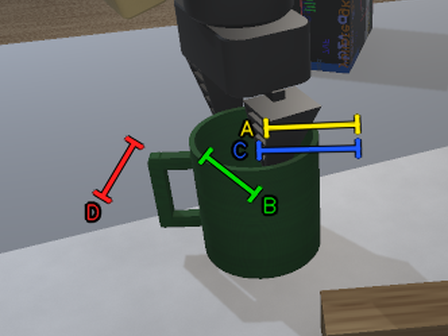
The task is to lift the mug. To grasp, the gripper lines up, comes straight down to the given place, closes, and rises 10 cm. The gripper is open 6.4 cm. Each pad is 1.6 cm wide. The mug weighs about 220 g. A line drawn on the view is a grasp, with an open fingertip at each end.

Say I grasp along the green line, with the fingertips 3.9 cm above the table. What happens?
It's held firmly, and lifts cleanly.
